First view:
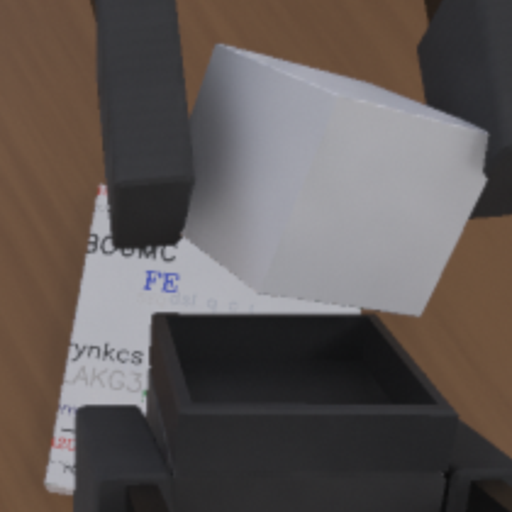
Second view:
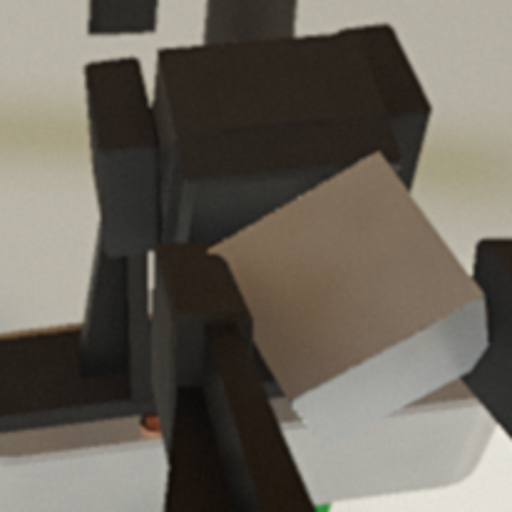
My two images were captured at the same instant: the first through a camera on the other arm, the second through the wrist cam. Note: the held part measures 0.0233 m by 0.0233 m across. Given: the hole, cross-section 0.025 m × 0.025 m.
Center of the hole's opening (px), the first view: (288, 355)
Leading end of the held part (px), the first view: (282, 264)
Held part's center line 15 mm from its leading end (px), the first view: (333, 142)
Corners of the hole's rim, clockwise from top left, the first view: (165, 316), (368, 316), (438, 404), (192, 403)
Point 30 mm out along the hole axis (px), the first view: (320, 83)
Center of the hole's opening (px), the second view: (276, 232)
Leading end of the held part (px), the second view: (306, 240)
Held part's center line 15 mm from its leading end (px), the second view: (369, 337)
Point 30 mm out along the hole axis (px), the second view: (329, 434)
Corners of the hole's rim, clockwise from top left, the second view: (196, 187), (388, 169), (346, 271), (179, 287)
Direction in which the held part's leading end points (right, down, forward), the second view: [-0.37, -0.77, 0.52]
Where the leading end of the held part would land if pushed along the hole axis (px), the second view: (293, 191)
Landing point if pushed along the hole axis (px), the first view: (276, 325)

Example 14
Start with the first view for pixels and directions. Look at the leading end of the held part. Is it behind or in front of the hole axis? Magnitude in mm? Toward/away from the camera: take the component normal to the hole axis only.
Behind, 9.4 mm

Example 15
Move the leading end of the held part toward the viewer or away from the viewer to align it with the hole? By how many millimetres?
Toward, 9.4 mm

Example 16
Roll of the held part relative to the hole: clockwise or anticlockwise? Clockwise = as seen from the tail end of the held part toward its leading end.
Anticlockwise

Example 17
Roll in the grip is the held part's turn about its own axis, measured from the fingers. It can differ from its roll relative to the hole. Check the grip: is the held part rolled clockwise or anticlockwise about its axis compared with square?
Anticlockwise

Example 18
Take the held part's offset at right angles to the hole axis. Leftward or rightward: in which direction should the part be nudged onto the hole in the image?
Rightward

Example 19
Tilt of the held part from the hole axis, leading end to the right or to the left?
Left

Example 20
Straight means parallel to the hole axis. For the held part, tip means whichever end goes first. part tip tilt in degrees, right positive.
-16

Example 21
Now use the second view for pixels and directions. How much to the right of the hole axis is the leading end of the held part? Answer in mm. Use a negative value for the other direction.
3.5

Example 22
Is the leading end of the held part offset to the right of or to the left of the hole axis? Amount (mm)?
Right, 3.5 mm

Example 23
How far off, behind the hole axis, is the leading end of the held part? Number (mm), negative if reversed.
-8.9
